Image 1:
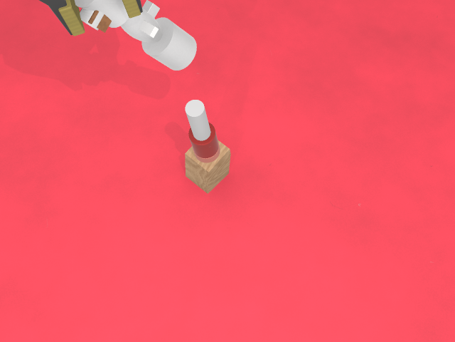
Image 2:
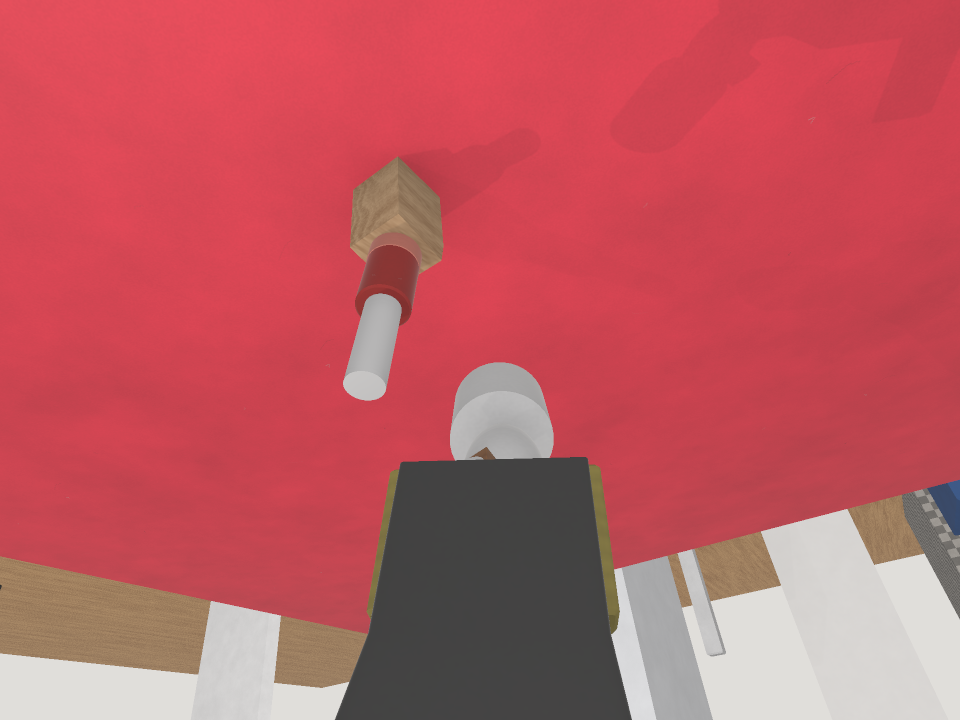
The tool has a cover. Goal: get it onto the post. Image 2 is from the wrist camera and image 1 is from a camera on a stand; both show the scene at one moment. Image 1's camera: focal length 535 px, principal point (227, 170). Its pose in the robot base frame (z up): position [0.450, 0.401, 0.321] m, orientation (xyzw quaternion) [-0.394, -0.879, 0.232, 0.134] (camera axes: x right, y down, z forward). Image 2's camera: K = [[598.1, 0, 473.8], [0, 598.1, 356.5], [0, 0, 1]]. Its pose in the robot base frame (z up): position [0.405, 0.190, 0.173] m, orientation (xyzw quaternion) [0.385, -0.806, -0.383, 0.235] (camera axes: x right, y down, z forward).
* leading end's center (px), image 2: (499, 404)
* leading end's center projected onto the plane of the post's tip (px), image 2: (499, 389)
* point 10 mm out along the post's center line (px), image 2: (357, 416)
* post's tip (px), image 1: (194, 108)
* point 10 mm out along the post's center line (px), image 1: (192, 99)
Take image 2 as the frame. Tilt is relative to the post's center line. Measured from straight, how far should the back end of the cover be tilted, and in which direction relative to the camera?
28°, away from the camera
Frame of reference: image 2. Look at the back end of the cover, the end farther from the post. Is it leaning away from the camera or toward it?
Toward it
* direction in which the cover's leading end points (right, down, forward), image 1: [0.54, 0.23, 0.81]
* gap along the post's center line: 5.1 mm
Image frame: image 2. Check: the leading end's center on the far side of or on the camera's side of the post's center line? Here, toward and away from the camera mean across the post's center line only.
camera's side
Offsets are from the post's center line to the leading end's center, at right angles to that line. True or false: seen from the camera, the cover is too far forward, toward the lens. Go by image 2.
True
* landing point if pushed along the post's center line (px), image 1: (182, 57)
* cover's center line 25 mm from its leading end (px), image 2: (502, 447)
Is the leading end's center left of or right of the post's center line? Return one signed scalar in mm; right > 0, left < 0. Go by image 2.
33.1
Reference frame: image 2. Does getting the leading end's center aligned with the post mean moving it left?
yes
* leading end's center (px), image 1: (181, 52)
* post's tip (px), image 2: (364, 386)
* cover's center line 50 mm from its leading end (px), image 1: (119, 10)
